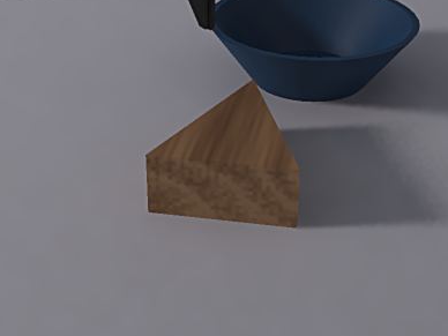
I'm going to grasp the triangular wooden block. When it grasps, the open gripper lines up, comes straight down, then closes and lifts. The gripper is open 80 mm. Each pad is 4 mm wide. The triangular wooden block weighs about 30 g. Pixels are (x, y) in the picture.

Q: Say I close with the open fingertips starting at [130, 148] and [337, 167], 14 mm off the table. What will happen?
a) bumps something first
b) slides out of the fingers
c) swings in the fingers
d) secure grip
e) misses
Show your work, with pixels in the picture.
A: Way in: clear.
The fingers overlap it by 11 mm from their tips.
Width at the pads: 39 mm
Once gripped, the pads press on it about 20° from head-on.
Weight: about 30 g
Center of mass: [233, 159], 2 mm horizontally from the middle of where it's gripped
The pads can hold that.
Answer: d
